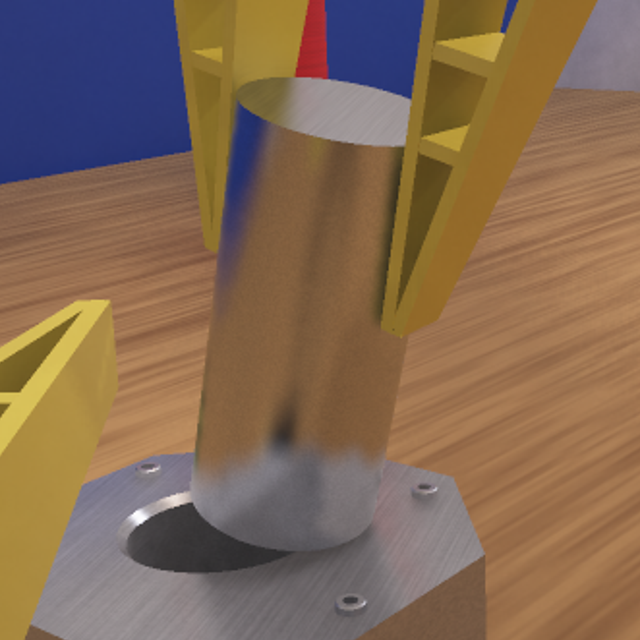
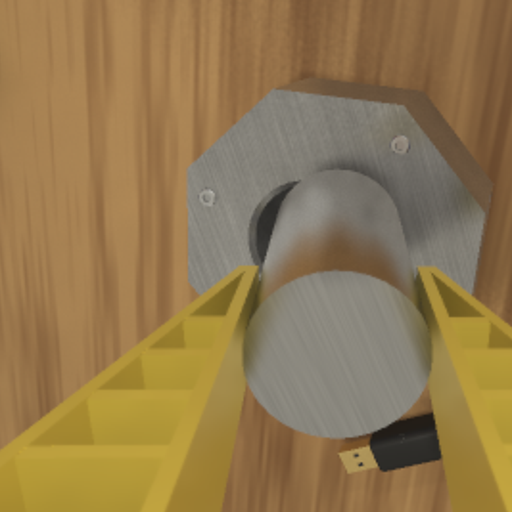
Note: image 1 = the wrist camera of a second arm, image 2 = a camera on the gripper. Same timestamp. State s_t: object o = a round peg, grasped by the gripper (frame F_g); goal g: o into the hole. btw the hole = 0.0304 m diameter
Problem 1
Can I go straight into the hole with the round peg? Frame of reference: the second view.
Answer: Not yet. Tilt the round peg's rear end 15° left, pivoting on its tip. Shift the round peg 8.5 mm left and 6.0 mm toward the bottom of the picture. Then push it straight in.

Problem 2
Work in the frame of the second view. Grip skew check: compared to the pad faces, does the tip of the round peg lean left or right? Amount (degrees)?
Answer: 0°

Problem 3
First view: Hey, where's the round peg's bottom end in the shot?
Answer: (283,496)

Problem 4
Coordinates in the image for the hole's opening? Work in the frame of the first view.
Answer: (221,525)

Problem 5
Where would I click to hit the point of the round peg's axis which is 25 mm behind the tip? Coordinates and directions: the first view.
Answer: (304,359)

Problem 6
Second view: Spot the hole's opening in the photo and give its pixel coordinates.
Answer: (310,245)

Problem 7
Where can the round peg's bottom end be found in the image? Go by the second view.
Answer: (338,230)

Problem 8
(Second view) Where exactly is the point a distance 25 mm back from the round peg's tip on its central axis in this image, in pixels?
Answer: (338,268)

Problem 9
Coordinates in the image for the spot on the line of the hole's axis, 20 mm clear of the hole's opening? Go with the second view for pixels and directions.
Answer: (284,272)

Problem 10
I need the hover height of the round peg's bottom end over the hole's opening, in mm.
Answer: 4.7

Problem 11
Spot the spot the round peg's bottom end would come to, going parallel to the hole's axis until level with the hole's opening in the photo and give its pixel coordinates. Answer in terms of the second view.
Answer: (343,225)

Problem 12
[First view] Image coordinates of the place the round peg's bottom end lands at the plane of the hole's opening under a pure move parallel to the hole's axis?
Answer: (285,522)

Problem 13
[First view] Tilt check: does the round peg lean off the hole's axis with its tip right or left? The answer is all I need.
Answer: left

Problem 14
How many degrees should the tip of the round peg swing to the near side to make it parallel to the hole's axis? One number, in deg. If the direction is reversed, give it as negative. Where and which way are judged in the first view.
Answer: 11

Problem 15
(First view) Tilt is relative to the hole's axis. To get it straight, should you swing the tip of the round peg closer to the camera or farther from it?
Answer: closer
